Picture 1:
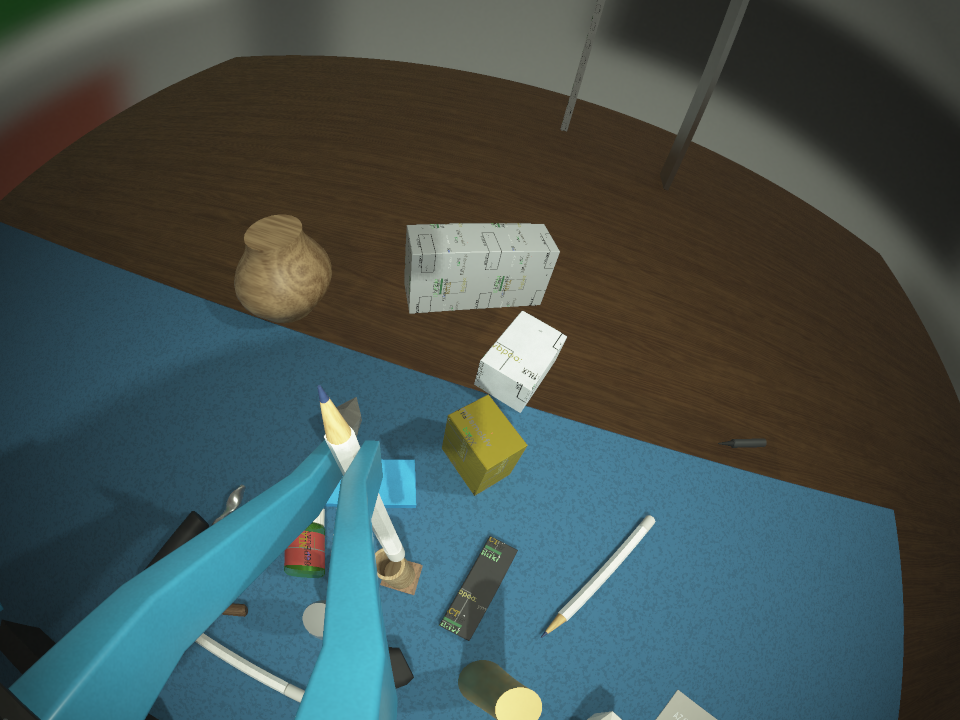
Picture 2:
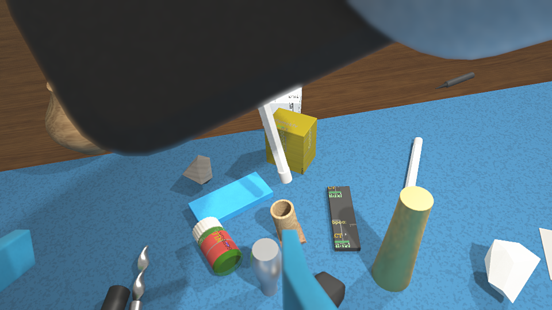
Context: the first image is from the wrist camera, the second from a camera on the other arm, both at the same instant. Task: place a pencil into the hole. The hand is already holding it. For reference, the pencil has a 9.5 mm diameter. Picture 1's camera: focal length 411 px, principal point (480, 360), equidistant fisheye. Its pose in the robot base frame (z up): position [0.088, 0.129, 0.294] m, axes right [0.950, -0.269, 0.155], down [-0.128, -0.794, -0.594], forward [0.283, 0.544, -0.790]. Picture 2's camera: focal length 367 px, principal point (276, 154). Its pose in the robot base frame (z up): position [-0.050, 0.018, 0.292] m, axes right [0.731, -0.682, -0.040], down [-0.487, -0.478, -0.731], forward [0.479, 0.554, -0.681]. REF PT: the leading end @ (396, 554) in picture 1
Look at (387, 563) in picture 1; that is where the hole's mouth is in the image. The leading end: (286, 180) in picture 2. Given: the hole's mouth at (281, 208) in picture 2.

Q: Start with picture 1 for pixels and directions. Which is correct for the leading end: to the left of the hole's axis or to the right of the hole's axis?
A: right

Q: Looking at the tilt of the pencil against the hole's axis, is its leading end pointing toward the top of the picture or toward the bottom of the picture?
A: down
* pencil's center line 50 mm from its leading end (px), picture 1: (376, 515)
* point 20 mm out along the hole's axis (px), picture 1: (380, 556)
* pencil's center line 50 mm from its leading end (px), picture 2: (271, 131)
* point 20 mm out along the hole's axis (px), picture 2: (277, 194)
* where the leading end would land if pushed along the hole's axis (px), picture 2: (292, 202)
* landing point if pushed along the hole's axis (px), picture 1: (405, 564)
